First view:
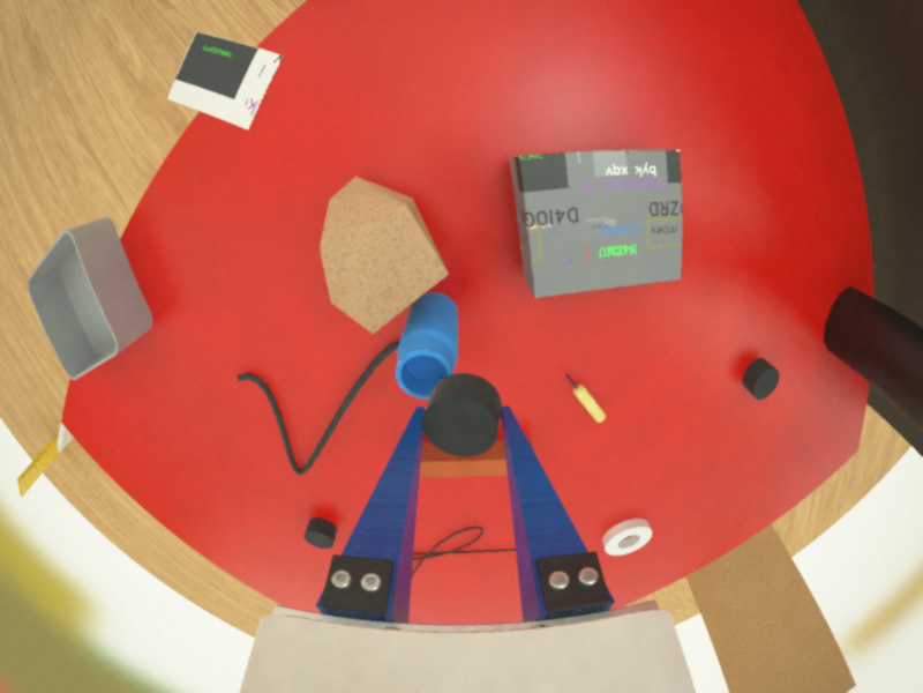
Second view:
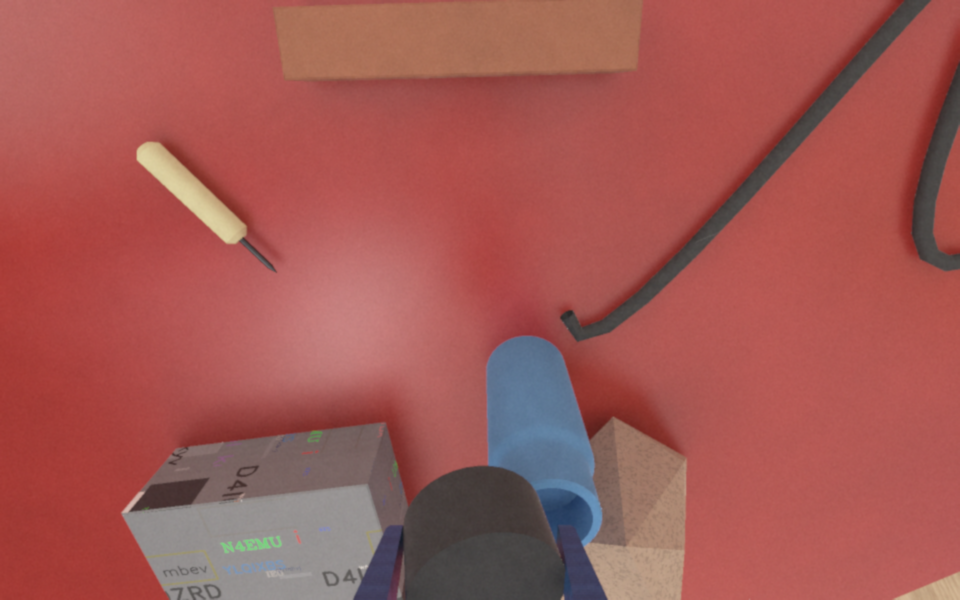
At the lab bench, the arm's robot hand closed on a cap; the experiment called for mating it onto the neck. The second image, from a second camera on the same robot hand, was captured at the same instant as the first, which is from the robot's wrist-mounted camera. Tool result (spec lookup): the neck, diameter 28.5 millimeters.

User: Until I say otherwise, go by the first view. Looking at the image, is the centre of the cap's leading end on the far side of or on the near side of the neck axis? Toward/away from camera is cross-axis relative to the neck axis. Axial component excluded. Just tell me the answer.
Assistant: far side
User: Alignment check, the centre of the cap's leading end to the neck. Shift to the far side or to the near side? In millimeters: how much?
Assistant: near side, 8 mm
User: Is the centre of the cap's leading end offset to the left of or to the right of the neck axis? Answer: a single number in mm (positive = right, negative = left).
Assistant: +21
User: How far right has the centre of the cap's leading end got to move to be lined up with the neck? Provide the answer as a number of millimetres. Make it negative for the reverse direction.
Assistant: -21
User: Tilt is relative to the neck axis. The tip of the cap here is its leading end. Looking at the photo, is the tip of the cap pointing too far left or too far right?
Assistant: It's pointing too far right.
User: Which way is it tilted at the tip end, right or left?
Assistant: right
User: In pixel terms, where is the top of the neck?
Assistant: [424, 376]
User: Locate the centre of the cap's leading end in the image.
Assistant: [466, 402]
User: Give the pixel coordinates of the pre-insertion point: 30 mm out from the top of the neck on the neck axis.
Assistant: [418, 413]
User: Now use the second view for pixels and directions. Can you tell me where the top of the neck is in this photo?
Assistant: [549, 521]
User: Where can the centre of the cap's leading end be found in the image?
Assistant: [473, 520]
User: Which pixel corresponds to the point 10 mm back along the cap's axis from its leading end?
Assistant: [480, 555]
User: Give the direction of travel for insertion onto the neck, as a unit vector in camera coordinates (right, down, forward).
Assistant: [0.00, -0.38, 0.93]
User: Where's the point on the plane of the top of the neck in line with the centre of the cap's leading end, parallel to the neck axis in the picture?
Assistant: [473, 493]
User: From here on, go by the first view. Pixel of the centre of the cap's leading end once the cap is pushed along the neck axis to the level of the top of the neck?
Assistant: [466, 392]
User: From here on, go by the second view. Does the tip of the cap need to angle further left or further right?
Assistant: Further right
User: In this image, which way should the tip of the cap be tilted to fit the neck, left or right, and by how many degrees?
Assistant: Right, 10 degrees
